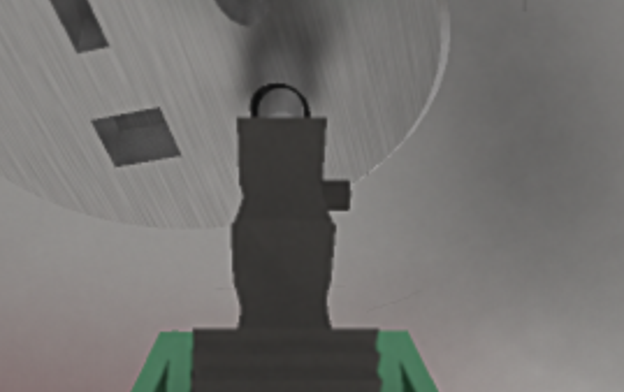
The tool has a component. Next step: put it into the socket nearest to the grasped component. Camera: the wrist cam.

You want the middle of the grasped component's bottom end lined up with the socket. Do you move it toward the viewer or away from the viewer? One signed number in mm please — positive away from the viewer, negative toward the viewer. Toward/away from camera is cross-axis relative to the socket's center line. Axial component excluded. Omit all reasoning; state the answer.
0.5
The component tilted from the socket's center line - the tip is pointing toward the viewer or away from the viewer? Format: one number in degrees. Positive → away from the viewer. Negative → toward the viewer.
0
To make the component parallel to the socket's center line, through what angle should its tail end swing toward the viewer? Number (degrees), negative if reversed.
0
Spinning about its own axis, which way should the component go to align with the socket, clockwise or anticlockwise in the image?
It should go anticlockwise.
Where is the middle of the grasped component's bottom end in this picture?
[280, 111]
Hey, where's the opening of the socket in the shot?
[280, 112]
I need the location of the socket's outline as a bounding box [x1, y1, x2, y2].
[251, 84, 308, 139]
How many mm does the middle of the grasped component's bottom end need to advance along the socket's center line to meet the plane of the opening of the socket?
0.2 mm
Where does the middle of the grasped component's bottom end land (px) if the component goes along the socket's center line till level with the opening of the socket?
[280, 110]
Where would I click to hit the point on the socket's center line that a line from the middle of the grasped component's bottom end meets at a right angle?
[280, 113]
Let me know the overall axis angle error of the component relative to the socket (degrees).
1
